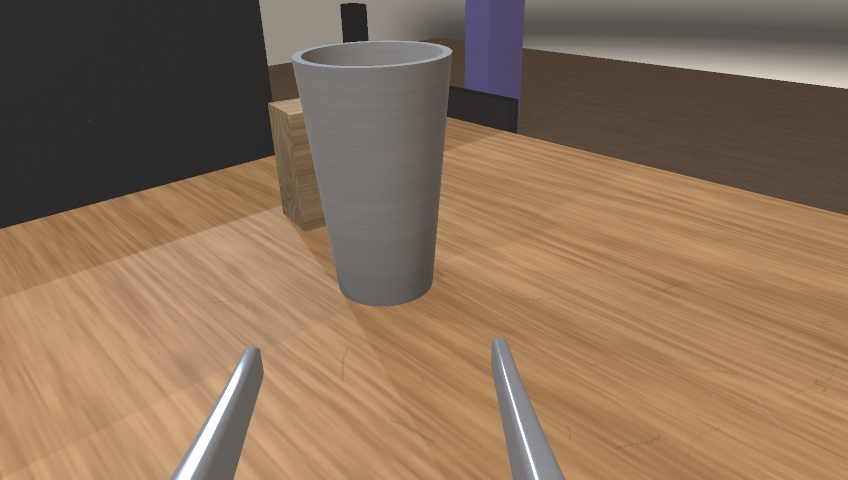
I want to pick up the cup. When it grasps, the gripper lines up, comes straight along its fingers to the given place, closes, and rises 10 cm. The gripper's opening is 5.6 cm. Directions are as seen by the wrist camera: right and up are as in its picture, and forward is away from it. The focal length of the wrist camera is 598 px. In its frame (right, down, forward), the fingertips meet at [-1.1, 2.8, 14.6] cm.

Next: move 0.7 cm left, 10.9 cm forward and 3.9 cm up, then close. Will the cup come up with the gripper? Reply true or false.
true
